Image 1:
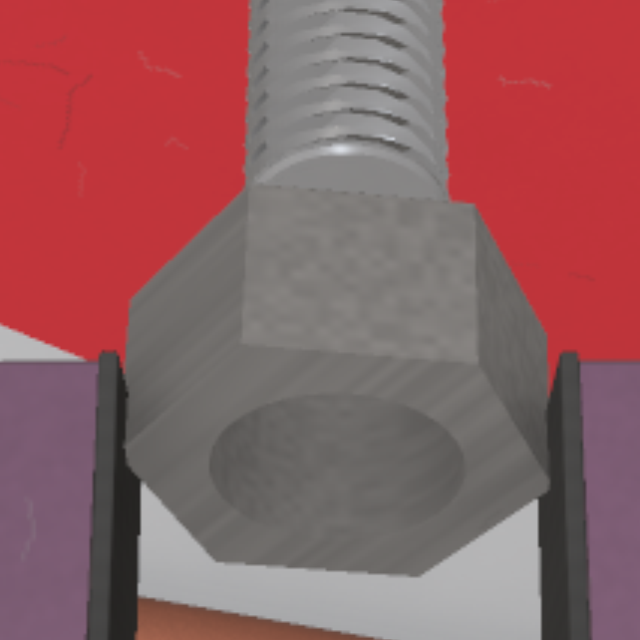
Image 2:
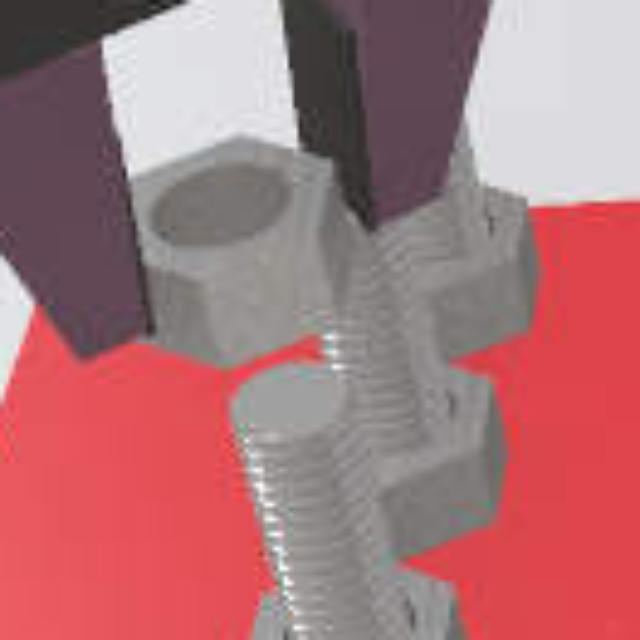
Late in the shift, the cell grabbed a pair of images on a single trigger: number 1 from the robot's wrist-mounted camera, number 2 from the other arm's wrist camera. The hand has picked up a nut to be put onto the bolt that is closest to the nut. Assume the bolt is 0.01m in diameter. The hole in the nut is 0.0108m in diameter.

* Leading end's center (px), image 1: (340, 311)
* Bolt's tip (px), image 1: (346, 219)
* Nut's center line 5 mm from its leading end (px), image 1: (338, 403)
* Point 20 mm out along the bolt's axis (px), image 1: (346, 582)
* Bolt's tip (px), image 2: (290, 398)
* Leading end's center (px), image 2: (246, 297)
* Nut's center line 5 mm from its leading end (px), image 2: (231, 243)
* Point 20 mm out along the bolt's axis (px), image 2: (235, 184)
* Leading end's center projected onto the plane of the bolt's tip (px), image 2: (268, 380)
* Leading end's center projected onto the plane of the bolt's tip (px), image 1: (340, 173)

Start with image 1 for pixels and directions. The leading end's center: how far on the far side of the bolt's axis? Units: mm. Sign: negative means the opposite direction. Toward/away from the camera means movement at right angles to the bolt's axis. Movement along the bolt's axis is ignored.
-3.2

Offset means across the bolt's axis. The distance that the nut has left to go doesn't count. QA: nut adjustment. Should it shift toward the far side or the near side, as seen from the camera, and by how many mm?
Far side, 3.2 mm

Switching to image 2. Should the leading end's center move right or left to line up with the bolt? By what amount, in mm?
Right, 1.3 mm

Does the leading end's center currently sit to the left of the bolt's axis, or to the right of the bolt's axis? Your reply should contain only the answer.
Left
